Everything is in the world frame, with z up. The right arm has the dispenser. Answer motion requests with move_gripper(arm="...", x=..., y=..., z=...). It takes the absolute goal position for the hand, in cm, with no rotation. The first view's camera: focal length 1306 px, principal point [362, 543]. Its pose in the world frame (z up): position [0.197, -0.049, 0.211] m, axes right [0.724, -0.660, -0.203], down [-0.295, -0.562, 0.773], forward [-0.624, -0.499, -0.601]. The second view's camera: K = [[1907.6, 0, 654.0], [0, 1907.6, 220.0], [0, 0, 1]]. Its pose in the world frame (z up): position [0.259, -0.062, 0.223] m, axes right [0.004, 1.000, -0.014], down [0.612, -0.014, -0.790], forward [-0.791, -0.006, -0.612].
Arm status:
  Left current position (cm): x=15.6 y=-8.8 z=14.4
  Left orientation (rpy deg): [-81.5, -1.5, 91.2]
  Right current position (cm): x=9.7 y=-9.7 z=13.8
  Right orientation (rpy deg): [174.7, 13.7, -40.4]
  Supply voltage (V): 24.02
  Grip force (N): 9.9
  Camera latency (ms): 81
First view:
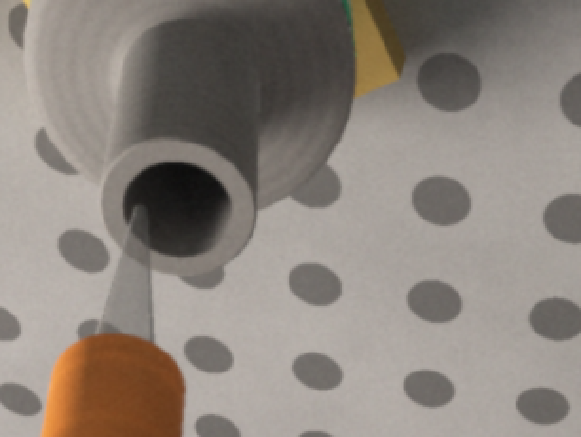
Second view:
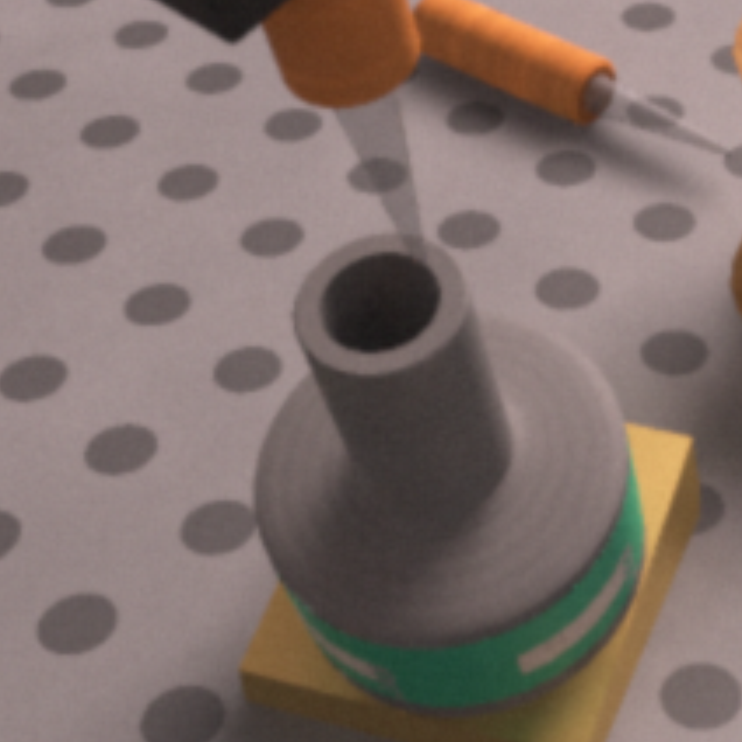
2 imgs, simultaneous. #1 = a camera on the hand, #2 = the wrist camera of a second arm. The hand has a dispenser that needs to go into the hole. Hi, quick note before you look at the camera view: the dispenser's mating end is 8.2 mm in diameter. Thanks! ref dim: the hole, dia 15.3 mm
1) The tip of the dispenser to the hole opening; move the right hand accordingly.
move_gripper(arm="right", x=9.3, y=-10.3, z=12.8)
